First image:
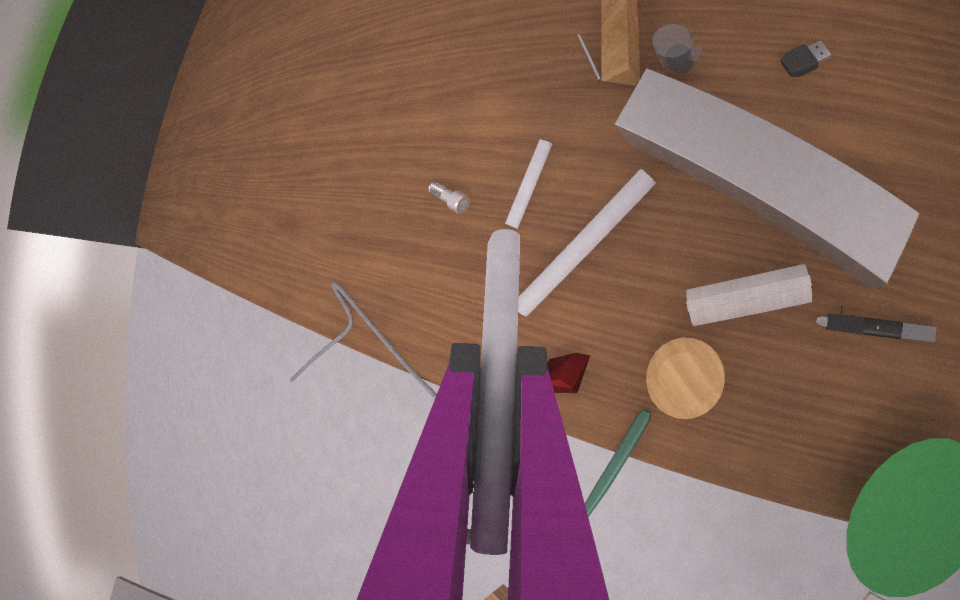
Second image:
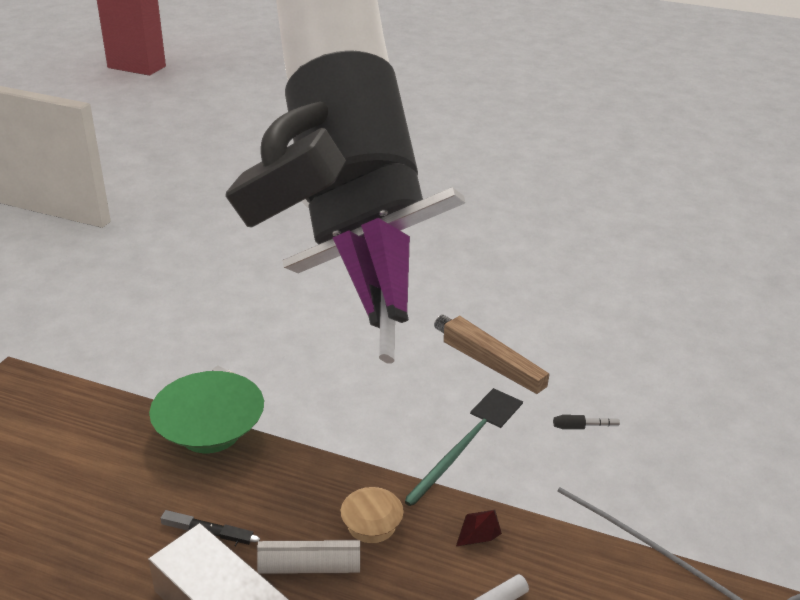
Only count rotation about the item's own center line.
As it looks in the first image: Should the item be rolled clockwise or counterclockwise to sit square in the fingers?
Counterclockwise

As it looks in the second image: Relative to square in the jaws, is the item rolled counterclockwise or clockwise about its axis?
Counterclockwise
